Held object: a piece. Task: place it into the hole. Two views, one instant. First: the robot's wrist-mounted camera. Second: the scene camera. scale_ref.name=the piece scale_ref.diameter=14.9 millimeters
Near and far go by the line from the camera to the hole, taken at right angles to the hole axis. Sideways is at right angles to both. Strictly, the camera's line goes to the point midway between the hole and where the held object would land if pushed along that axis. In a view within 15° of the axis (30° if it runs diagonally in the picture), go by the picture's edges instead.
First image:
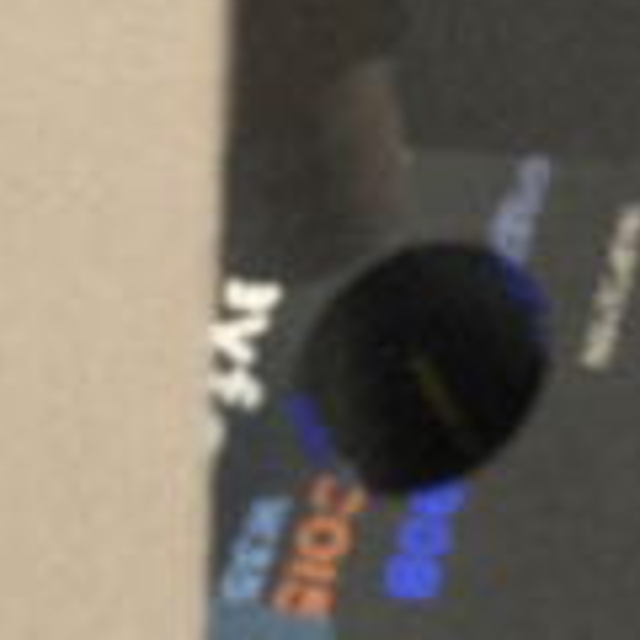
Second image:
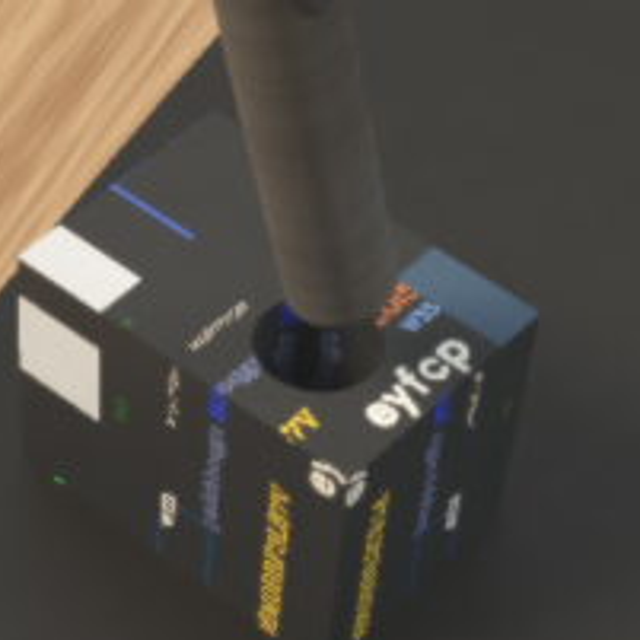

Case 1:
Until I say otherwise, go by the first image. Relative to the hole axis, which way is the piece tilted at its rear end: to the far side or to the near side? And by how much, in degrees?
far side, 1°
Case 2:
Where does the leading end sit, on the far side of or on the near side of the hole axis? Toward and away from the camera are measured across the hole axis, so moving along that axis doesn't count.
far side
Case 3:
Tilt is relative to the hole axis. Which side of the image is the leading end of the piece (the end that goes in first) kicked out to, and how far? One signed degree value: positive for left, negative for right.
14°
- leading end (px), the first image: (298, 217)
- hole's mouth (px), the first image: (420, 362)
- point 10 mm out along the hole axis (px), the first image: (361, 265)
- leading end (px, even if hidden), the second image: (343, 291)
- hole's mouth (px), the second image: (318, 343)
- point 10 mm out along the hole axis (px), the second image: (324, 289)
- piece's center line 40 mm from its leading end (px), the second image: (293, 63)
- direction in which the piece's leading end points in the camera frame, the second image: [0.21, 0.52, 0.83]
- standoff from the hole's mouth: 12.9 mm
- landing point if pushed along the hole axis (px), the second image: (334, 361)
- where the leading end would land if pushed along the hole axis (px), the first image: (374, 342)
